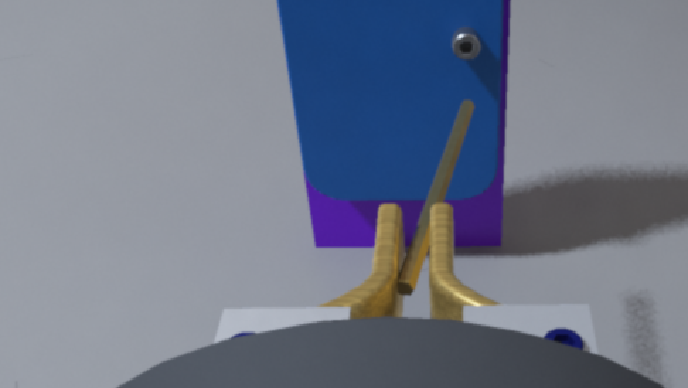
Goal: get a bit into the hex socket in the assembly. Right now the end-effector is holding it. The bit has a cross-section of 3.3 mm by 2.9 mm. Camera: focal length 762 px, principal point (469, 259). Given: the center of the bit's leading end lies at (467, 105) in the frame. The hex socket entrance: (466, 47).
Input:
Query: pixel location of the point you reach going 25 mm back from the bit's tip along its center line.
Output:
(451, 151)
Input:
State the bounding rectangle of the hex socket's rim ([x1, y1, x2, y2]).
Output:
[459, 41, 473, 54]
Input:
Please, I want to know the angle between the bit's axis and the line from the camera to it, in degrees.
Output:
24
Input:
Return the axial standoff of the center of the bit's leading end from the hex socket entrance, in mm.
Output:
24.5
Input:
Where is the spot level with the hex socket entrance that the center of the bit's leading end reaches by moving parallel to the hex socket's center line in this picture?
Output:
(466, 60)
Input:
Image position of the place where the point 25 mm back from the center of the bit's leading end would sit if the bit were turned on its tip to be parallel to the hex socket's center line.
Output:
(469, 161)
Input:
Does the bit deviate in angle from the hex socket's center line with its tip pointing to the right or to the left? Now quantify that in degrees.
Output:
8° right
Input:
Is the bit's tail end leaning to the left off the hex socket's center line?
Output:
yes
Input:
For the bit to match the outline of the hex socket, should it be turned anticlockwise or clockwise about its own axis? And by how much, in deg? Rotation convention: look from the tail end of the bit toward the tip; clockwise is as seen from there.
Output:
Can't tell exactly from this view: probably between 5° clockwise and 23° anticlockwise. A closer look or another angle would help.
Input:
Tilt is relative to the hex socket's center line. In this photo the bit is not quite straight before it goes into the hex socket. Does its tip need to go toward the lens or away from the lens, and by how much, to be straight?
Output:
Toward the lens, 5°
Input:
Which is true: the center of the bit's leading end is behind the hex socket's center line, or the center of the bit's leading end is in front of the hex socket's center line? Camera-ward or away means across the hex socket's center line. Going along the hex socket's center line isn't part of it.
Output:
behind
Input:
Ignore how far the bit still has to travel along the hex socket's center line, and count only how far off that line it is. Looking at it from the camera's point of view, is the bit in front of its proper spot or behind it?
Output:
behind
